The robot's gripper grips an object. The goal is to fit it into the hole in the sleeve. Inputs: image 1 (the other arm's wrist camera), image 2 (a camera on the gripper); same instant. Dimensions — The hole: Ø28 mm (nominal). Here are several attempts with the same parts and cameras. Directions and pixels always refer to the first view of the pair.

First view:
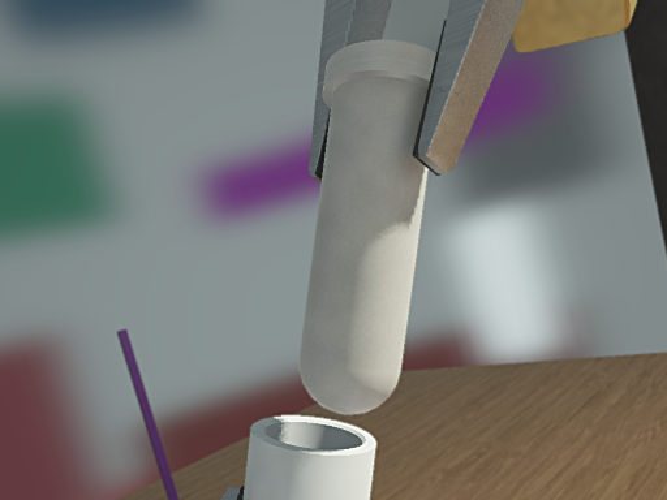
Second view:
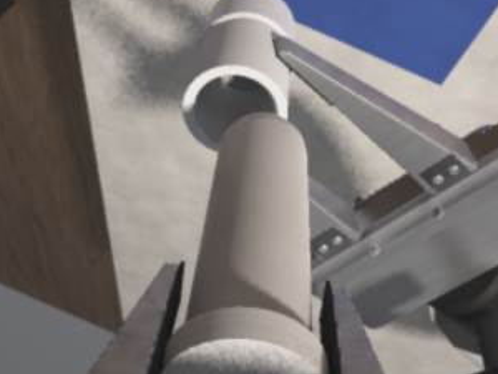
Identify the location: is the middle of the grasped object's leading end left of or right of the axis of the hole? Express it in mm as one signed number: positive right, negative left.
7.3
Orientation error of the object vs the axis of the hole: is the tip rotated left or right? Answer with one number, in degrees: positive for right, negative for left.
-1
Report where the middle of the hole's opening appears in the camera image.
(313, 432)

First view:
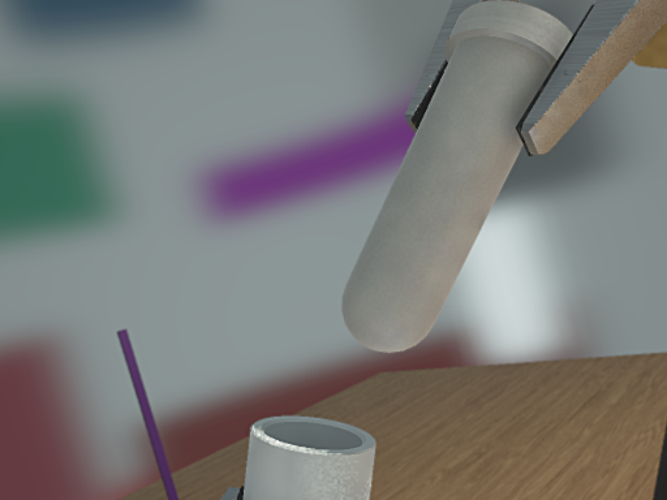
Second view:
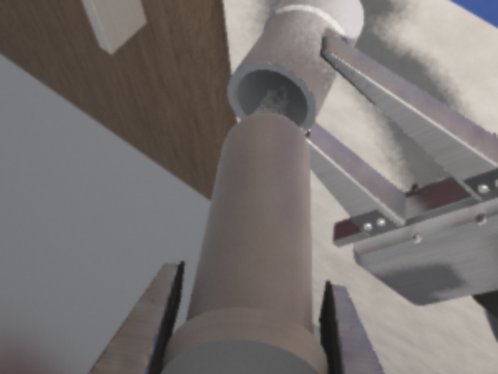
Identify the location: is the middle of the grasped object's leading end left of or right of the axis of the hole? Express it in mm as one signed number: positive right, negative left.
12.6
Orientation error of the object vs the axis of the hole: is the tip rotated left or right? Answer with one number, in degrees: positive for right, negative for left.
-18
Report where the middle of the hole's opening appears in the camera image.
(313, 432)

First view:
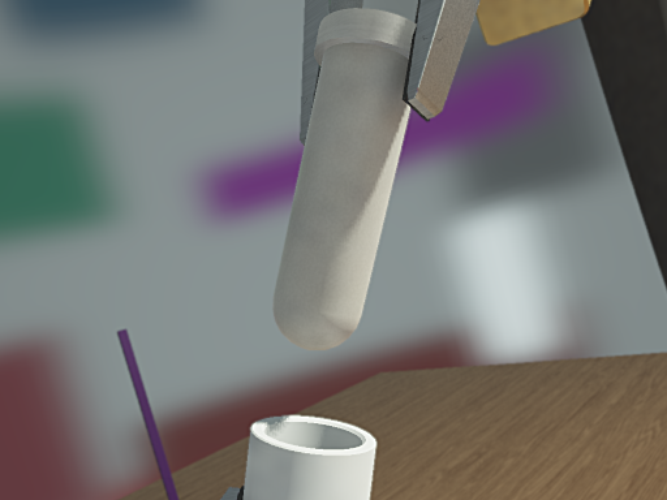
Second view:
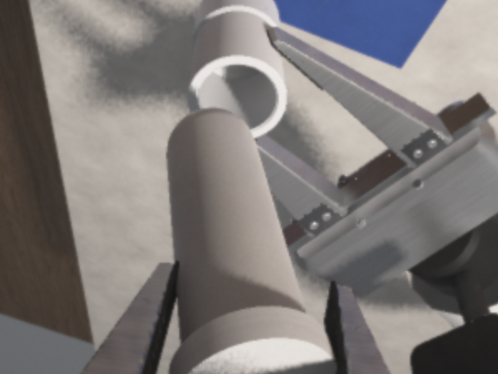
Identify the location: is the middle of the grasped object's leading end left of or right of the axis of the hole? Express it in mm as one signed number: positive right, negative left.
-4.6
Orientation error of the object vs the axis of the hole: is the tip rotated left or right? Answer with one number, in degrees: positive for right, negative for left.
-6
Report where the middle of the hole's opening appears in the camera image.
(313, 432)

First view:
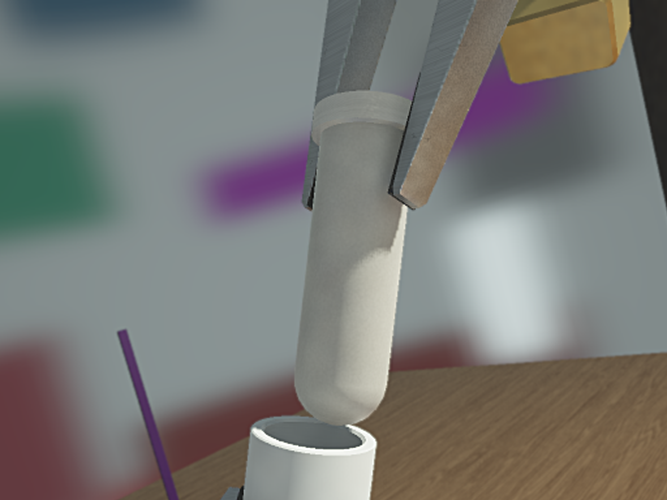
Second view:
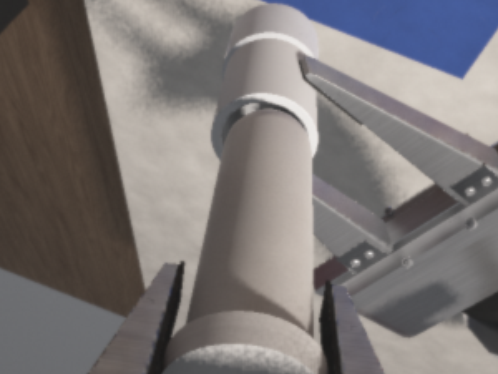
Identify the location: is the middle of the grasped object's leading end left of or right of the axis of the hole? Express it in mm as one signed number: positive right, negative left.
5.8
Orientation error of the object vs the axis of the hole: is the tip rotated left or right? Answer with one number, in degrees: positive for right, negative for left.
0
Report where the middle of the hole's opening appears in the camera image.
(313, 432)

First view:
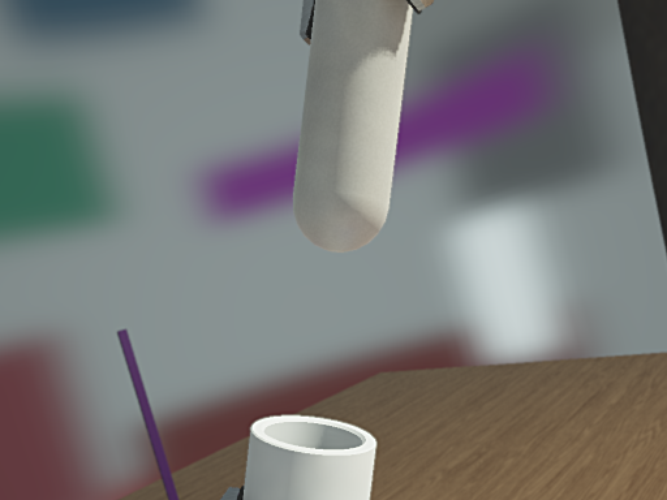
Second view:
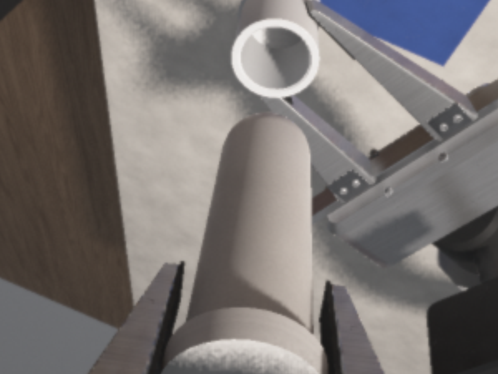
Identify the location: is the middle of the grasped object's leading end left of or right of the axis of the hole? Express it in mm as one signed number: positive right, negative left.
0.0
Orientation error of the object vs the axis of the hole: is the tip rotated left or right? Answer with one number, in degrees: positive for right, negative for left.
0
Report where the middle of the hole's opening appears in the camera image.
(313, 432)

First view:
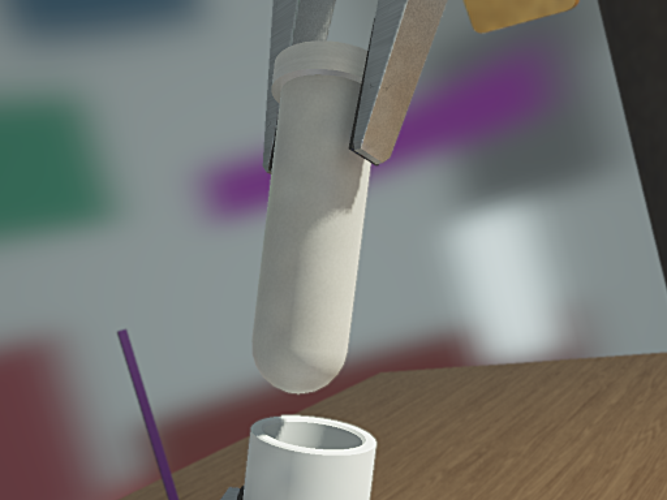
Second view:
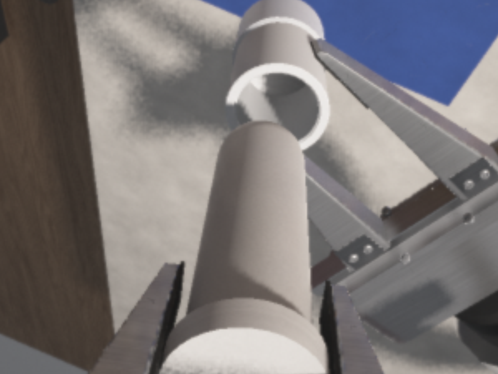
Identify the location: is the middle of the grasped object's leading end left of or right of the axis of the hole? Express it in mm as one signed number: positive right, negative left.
-6.9
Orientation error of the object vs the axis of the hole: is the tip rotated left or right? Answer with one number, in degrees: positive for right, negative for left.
0
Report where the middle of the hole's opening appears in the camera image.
(313, 432)
